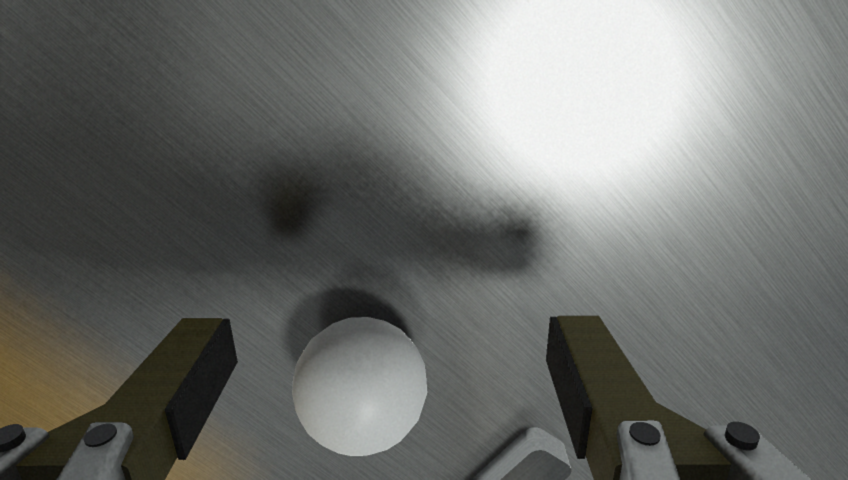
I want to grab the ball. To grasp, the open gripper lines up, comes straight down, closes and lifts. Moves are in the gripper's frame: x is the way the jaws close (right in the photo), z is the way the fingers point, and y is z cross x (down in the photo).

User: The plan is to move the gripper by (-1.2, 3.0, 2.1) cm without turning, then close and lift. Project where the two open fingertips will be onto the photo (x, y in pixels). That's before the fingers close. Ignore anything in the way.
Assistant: (234, 385) and (484, 383)

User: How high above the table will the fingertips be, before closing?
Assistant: 1.5 cm

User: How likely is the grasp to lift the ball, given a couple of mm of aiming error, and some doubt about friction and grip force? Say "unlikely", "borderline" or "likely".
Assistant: likely
